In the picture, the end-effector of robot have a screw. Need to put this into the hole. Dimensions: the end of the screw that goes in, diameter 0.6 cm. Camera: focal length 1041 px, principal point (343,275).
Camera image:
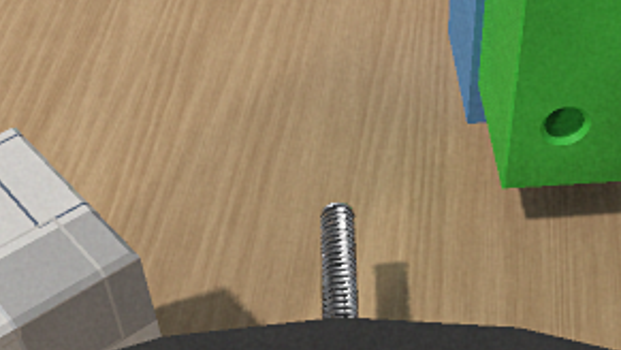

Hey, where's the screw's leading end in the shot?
(337,213)
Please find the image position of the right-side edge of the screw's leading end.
(354,210)
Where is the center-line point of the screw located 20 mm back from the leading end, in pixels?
(339,303)
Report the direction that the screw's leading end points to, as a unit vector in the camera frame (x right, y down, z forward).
[-0.02, -0.75, 0.66]
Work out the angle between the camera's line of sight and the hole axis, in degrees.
43°
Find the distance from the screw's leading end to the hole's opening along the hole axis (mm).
10.1 mm
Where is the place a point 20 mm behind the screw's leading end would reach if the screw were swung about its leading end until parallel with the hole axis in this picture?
(344,303)
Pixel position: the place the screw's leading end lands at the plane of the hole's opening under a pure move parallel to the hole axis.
(334,172)
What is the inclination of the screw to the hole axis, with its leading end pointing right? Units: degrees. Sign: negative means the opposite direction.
+2
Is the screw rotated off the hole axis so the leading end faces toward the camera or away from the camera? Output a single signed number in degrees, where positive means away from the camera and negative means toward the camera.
+1
